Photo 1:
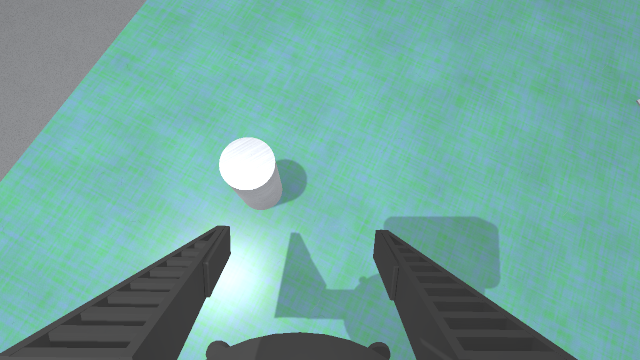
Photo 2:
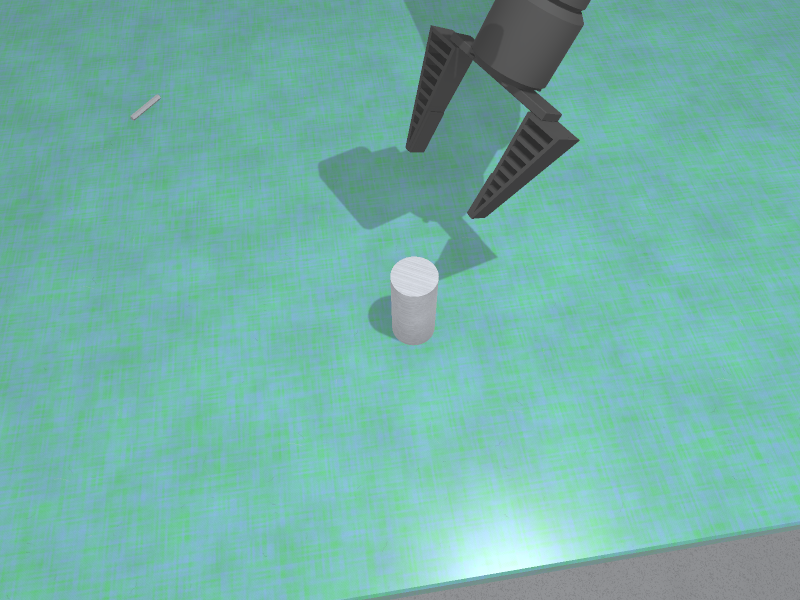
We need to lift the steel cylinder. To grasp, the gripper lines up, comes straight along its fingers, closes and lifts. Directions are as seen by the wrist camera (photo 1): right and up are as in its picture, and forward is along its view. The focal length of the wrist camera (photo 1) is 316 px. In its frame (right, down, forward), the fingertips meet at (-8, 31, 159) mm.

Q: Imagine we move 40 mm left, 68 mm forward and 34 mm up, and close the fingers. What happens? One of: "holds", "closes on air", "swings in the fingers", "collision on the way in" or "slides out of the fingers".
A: holds

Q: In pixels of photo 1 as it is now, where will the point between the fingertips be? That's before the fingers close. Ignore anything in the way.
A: (252, 176)
